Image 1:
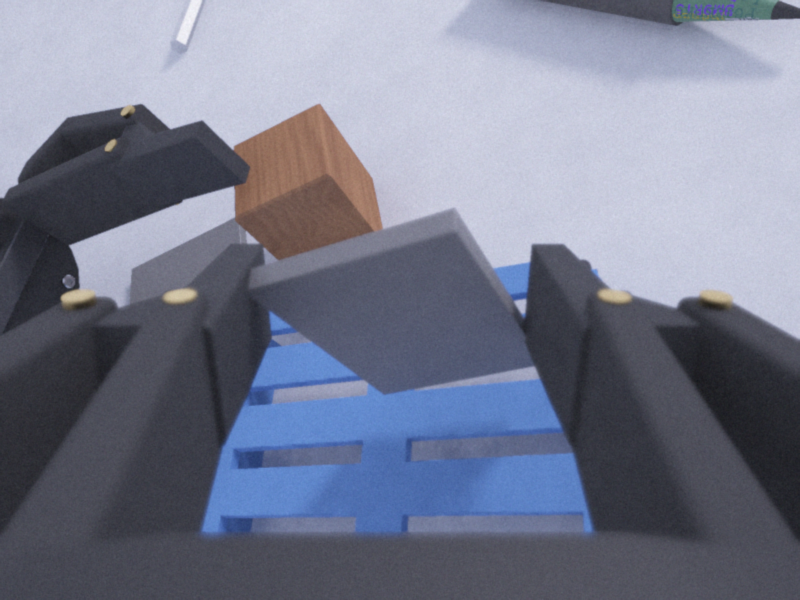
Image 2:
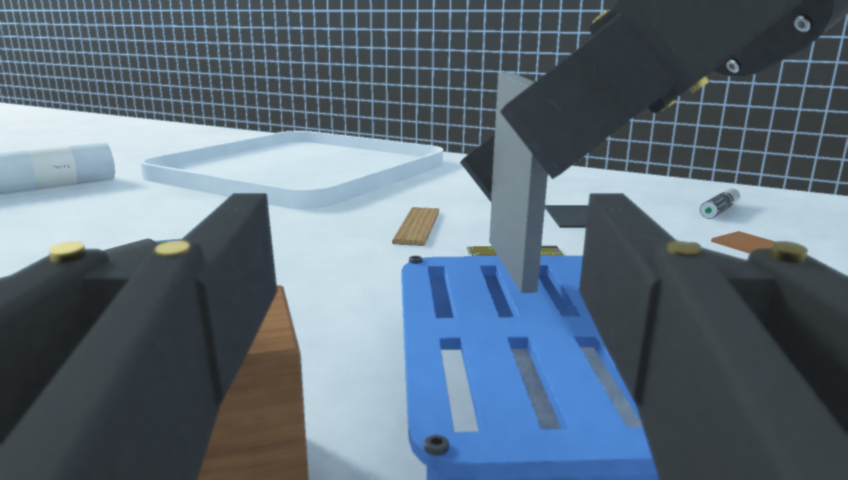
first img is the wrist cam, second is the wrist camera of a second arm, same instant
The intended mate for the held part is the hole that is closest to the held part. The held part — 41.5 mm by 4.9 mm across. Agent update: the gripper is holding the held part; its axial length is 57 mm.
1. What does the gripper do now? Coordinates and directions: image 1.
Swing the held part's top 2° right, pivoting on its leading end. Twist it 4° clockwise, as seen from its top. Move the held part 4 mm right and 3 mm up in the image. Then push it straight in.
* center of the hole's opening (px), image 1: (485, 372)
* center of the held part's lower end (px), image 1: (459, 371)
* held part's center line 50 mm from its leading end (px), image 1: (362, 272)
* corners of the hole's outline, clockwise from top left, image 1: (410, 370), (568, 352), (570, 375), (409, 390)
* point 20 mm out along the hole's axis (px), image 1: (461, 341)
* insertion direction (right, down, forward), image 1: [0.40, 0.46, 0.79]
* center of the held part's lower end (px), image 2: (510, 265)
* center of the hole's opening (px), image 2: (497, 288)
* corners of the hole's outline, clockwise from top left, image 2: (480, 265), (496, 265), (519, 316), (499, 317)
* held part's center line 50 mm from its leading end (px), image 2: (522, 106)
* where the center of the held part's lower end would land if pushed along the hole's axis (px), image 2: (509, 293)
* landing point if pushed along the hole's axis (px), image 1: (471, 385)
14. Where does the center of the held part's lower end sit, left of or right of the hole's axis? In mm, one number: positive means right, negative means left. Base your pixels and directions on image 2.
4
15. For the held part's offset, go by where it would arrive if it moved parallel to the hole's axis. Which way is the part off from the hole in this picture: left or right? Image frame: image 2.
right
